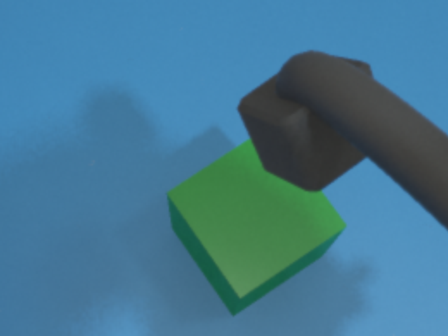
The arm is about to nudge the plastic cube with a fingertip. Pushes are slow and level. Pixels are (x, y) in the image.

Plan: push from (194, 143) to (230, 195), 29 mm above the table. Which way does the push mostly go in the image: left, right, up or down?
down

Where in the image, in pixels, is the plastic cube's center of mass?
(251, 227)

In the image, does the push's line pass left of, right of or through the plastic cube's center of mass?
Through it

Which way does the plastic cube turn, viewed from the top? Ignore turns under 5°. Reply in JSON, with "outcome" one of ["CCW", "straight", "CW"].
{"outcome": "straight"}
